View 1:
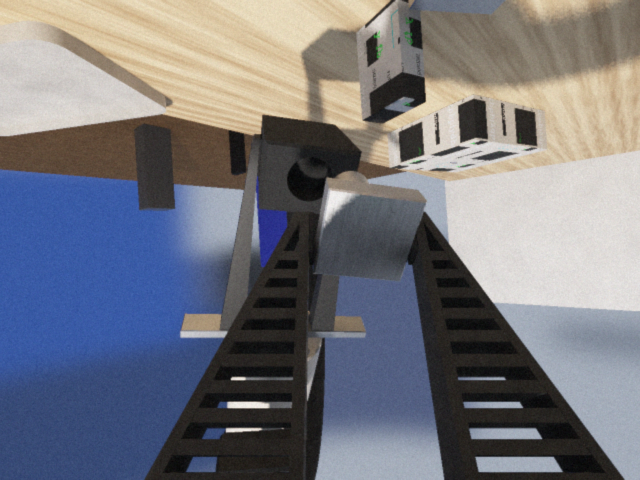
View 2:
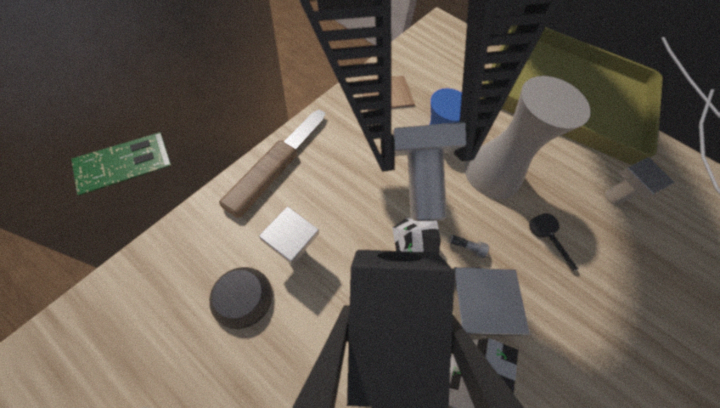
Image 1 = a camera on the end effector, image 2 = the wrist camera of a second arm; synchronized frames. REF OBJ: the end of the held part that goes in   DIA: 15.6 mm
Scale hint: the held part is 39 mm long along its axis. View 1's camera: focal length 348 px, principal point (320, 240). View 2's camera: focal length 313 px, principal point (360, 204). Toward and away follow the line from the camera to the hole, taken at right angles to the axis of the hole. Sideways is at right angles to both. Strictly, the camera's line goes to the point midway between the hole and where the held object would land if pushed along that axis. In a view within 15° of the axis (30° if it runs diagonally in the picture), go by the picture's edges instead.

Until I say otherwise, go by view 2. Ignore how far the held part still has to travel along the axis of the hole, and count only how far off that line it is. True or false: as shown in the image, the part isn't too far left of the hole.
True
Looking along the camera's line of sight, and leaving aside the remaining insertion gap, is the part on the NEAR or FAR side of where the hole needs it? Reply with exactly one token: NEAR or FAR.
FAR
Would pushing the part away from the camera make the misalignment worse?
Yes
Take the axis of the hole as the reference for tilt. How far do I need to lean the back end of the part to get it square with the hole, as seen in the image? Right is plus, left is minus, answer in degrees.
5.2°
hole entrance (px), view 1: (310, 179)
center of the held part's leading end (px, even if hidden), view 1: (349, 189)
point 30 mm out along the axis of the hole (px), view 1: (321, 209)
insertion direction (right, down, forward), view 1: [-0.16, -0.49, 0.86]
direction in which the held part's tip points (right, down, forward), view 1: [-0.07, -0.49, 0.87]
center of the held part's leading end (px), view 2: (428, 219)
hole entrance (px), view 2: (399, 256)
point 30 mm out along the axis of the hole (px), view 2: (401, 187)
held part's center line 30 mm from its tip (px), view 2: (425, 150)
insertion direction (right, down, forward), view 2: [-0.03, 1.00, 0.05]
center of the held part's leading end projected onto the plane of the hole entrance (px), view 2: (427, 256)
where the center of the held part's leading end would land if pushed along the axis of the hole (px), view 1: (340, 175)
